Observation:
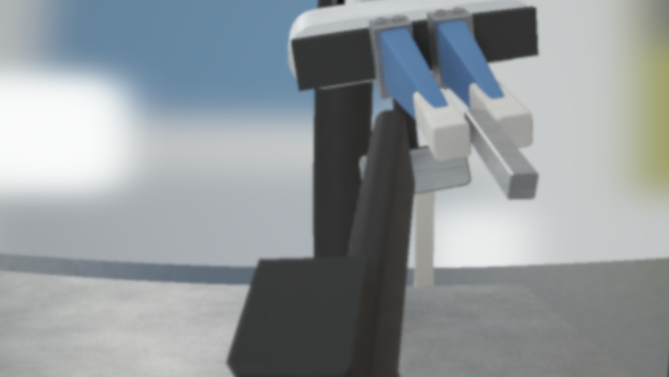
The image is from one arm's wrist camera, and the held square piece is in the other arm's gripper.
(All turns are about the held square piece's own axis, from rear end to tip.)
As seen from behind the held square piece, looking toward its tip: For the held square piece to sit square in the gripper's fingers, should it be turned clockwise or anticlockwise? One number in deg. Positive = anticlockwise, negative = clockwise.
-11
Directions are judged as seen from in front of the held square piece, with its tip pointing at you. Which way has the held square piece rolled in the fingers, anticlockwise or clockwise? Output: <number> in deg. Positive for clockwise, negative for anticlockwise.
11
